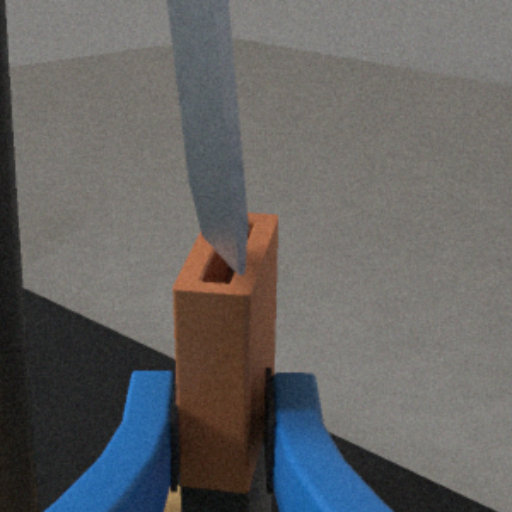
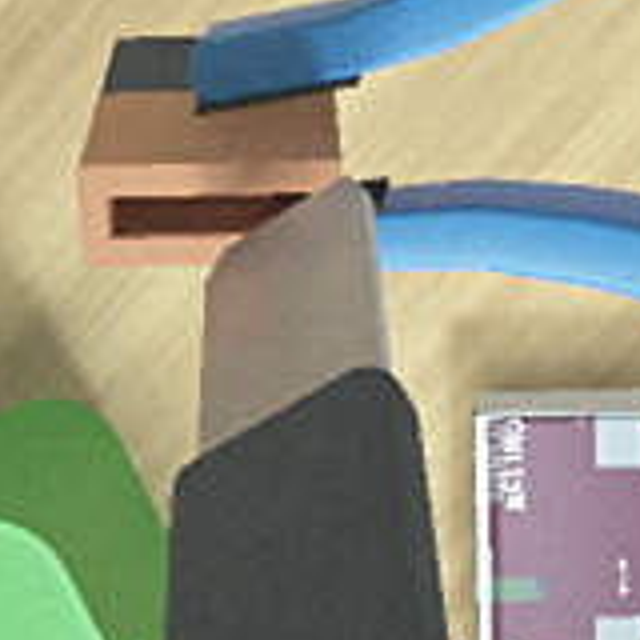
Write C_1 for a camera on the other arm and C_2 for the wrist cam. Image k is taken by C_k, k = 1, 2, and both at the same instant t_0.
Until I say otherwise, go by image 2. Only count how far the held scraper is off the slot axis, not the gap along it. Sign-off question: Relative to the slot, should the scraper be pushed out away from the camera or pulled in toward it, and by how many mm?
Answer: Out away from the camera, 1 mm
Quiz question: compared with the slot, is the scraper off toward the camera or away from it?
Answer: Toward it
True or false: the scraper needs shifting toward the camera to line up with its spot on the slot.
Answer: False
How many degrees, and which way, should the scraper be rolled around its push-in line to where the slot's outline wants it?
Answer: 30.8° clockwise.
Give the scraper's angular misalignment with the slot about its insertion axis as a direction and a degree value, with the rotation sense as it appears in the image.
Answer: anticlockwise 30.8 deg
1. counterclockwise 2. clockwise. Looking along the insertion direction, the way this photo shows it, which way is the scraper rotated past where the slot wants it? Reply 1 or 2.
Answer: 1
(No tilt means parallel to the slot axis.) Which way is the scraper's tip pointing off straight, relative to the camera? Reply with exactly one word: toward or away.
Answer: toward
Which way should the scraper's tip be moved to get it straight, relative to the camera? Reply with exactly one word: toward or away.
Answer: away
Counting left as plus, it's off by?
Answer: -8 mm
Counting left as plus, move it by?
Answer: 8 mm
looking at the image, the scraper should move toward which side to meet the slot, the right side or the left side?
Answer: the left side
